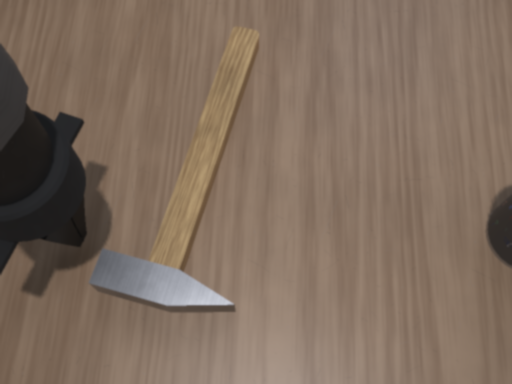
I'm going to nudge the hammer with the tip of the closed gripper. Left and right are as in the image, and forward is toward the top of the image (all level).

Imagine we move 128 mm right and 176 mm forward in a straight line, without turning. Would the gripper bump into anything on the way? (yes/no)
yes
